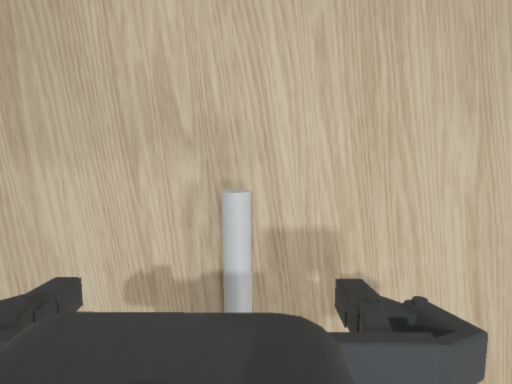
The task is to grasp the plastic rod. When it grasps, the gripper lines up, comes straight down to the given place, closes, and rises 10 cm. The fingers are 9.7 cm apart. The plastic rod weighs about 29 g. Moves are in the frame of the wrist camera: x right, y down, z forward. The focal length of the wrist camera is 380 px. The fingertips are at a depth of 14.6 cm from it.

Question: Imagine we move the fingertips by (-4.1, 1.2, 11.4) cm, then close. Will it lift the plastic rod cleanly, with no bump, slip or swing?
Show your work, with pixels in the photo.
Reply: Open fingertips: (98, 265) and (239, 265)
Their height above the table: 0.7 cm
Way in: a finger hits the plastic rod at (239, 269).
Answer: No.

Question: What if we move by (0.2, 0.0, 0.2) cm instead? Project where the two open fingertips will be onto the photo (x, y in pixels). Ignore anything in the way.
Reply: (90, 289) and (339, 291)

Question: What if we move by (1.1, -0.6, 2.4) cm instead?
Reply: (131, 263) and (348, 264)

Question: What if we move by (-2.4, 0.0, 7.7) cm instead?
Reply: (101, 257) and (266, 257)

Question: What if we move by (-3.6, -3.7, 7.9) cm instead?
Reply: (83, 193) and (247, 194)

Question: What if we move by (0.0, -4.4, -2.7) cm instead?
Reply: (42, 173) and (352, 174)

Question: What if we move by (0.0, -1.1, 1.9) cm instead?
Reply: (102, 255) and (325, 256)
